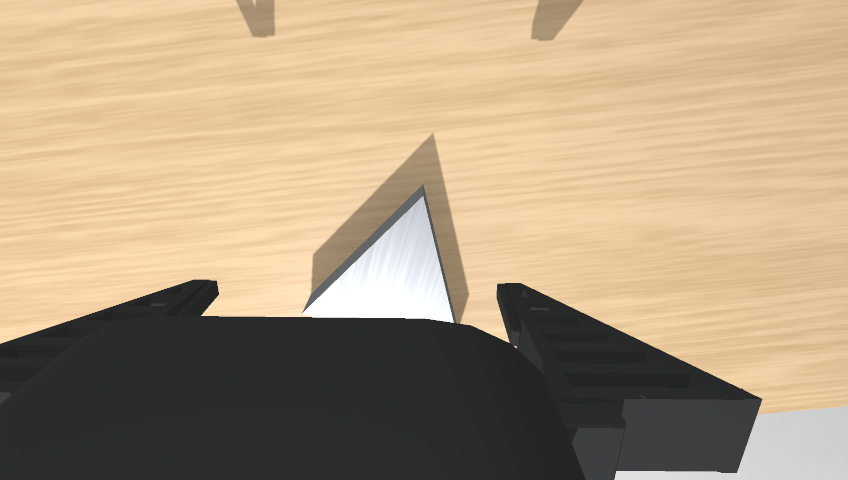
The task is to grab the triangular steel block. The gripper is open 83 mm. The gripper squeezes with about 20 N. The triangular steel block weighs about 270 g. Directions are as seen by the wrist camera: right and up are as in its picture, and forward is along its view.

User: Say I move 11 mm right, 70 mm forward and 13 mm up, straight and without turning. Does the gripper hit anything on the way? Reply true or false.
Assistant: true

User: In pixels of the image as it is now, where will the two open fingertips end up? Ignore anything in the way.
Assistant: (311, 242) and (496, 244)

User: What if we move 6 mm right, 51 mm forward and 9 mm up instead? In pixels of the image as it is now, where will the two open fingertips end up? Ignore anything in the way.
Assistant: (288, 251) and (491, 254)

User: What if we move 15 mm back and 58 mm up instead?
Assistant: (194, 76) and (505, 80)
